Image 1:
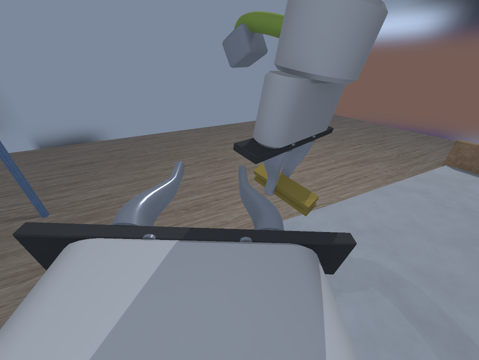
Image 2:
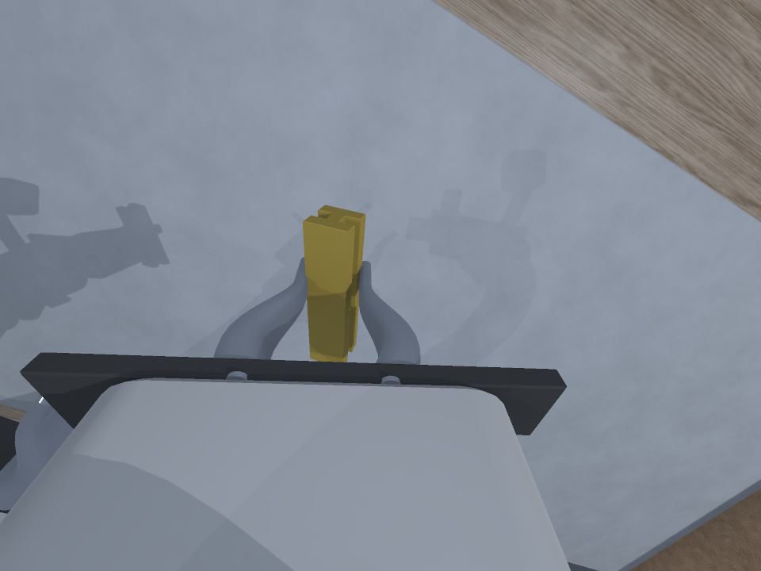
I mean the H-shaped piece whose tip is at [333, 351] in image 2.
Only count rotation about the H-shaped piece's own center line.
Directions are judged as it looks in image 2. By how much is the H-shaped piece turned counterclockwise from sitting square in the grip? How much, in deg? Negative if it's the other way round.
-20
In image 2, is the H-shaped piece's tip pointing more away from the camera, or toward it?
away
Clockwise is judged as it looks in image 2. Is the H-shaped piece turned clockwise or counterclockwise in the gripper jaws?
clockwise
